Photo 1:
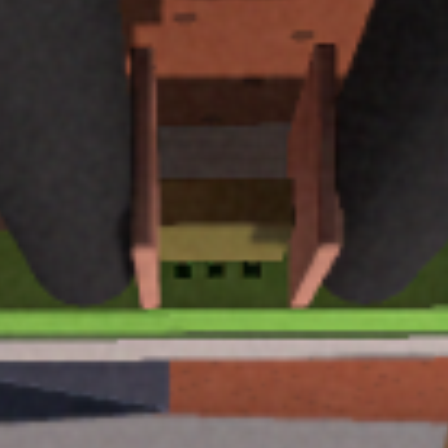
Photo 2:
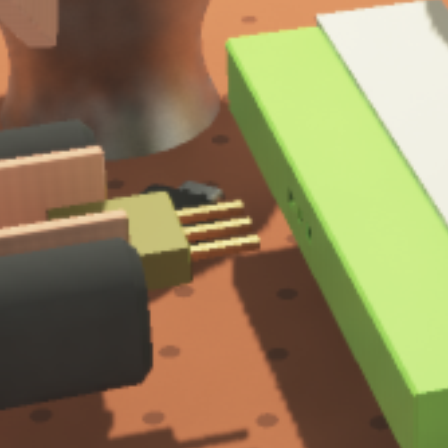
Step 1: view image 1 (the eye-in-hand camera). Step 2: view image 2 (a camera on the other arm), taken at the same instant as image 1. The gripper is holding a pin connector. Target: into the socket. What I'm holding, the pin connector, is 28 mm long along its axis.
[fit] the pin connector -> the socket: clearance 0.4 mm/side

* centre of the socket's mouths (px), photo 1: (216, 269)
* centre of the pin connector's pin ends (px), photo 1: (217, 257)
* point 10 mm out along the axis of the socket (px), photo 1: (219, 253)
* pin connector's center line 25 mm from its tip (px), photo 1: (225, 210)
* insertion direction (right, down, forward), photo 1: [0.01, 0.10, 0.99]
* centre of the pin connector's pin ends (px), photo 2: (250, 224)
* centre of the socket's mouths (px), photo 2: (299, 216)
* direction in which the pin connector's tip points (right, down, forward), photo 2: [0.95, -0.16, 0.26]
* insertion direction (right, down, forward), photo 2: [0.95, -0.16, 0.26]
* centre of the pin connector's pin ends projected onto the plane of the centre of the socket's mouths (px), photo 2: (299, 216)
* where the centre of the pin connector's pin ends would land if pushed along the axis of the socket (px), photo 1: (215, 269)
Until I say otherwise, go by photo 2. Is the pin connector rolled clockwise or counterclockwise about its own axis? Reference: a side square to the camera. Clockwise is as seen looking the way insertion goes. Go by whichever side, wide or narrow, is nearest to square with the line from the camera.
clockwise
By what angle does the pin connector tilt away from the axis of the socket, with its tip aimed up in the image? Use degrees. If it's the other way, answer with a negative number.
0
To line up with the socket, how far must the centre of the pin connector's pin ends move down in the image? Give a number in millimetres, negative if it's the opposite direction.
-0.1
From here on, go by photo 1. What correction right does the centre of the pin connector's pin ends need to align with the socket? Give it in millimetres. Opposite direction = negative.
0.2
